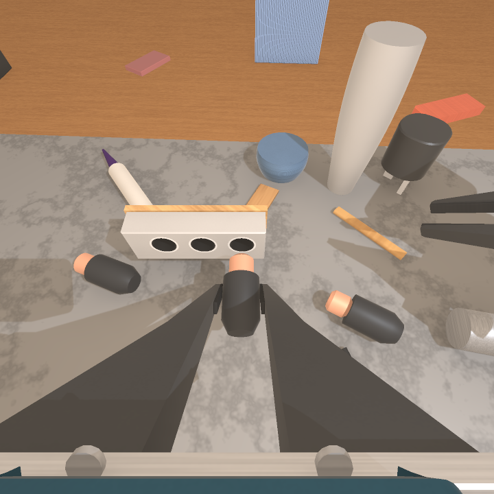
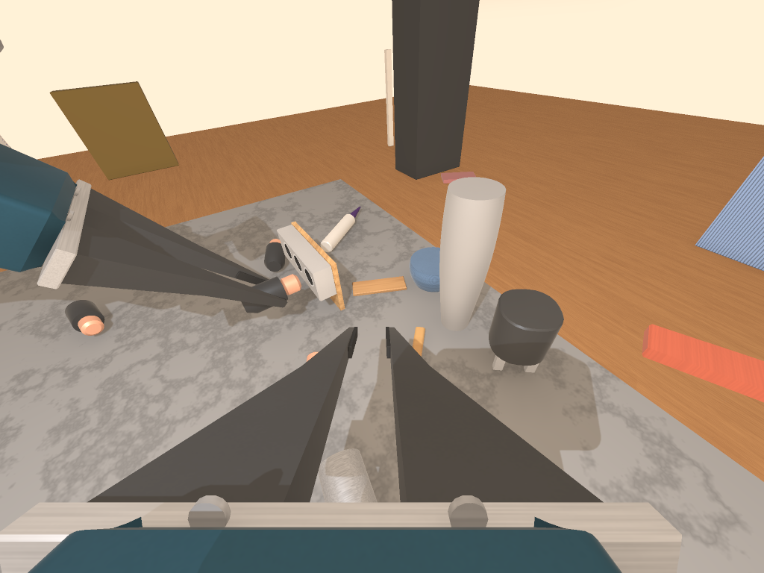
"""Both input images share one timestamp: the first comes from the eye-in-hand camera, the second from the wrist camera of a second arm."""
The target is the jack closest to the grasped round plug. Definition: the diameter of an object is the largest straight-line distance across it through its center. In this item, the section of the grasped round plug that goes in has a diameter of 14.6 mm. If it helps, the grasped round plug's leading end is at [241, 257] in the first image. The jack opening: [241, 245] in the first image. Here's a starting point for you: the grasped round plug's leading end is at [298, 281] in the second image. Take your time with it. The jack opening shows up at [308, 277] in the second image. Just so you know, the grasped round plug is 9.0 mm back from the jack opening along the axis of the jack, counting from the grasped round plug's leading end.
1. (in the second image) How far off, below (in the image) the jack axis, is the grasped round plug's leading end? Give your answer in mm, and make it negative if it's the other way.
-0.1

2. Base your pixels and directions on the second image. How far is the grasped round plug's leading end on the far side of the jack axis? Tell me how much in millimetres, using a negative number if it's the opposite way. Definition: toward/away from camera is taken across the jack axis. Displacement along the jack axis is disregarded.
-0.1
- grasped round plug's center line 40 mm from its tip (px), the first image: [240, 323]
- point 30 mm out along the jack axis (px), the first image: [240, 289]
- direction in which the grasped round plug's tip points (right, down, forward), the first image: [-0.01, -0.84, 0.54]
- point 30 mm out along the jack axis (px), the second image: [273, 291]
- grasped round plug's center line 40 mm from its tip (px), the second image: [249, 302]
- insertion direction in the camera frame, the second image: [0.83, -0.41, 0.39]
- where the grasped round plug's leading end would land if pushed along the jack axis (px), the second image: [308, 276]
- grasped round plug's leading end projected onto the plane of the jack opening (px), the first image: [241, 244]
